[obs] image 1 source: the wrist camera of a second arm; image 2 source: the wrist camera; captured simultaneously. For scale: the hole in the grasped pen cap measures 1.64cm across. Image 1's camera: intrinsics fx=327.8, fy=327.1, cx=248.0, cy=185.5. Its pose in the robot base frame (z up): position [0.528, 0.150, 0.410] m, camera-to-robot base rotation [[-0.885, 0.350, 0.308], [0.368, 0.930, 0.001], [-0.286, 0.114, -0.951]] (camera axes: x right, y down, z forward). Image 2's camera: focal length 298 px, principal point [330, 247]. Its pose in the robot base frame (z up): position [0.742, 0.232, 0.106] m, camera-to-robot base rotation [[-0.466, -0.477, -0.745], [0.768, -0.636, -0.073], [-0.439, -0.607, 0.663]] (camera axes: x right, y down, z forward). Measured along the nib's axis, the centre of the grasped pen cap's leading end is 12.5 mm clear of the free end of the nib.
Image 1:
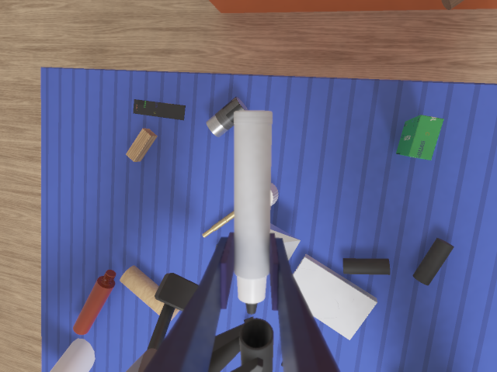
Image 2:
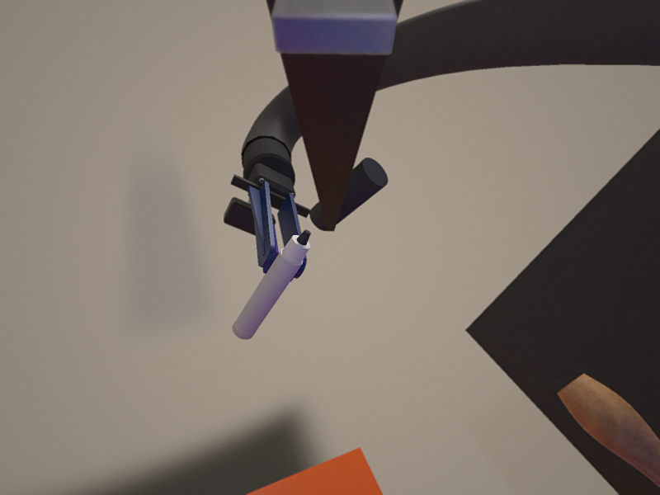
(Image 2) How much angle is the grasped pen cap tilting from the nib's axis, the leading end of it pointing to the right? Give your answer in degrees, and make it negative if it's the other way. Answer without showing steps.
-11
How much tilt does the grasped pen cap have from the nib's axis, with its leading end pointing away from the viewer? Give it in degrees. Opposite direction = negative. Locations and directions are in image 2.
22
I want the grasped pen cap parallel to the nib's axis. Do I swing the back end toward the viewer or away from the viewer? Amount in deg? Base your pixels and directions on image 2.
away, 22°
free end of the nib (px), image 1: [251, 312]
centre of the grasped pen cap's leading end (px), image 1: [256, 333]
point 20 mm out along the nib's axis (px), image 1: [251, 346]
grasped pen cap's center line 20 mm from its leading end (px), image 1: [256, 353]
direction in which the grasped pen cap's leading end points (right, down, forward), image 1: [-0.03, -0.82, -0.57]
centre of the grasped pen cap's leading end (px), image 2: [321, 218]
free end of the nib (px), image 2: [308, 231]
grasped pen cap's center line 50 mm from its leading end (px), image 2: [373, 173]
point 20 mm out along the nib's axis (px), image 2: [323, 208]
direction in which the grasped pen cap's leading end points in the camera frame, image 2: [-0.59, 0.43, 0.68]
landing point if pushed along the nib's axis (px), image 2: [311, 233]
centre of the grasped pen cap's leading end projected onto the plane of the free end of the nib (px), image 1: [256, 311]
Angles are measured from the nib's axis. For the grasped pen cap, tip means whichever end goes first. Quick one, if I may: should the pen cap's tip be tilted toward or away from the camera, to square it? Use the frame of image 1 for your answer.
Away
